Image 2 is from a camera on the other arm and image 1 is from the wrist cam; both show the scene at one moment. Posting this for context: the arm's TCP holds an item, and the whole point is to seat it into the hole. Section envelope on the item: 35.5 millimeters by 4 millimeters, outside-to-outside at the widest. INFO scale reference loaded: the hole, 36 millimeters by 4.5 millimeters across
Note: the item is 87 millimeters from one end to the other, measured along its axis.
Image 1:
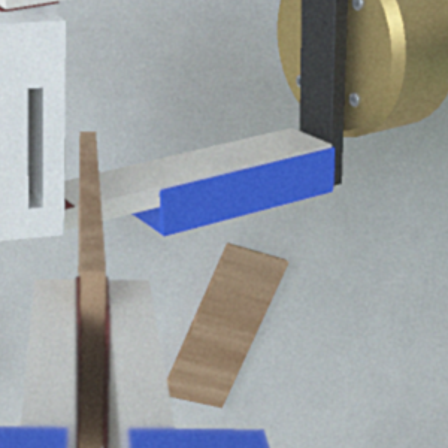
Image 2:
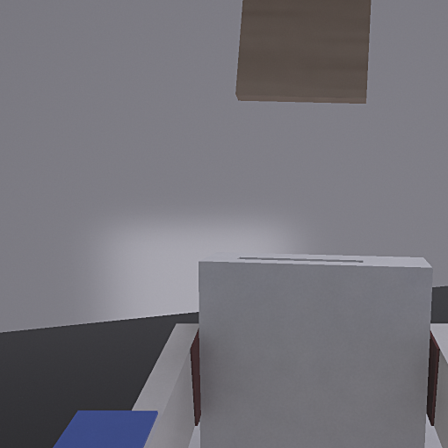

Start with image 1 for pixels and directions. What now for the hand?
Swing the item's tail end 15° right, pivoting on its tip. Move the item 2.5 mm left. Then slide it straight in.
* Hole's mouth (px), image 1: [35, 149]
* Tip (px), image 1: [86, 201]
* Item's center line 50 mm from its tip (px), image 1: [89, 282]
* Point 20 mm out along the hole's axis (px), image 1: [52, 170]
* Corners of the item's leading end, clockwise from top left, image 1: [79, 131], [96, 131], [93, 267], [78, 267]
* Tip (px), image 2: [300, 99]
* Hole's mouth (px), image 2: [300, 259]
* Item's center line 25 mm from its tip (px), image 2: [306, 13]
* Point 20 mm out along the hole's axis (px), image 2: [301, 189]
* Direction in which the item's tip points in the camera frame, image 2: [-0.06, 0.99, -0.13]
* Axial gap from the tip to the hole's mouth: 44.3 mm
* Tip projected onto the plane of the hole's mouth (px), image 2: [298, 260]
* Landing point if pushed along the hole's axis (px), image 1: [44, 149]
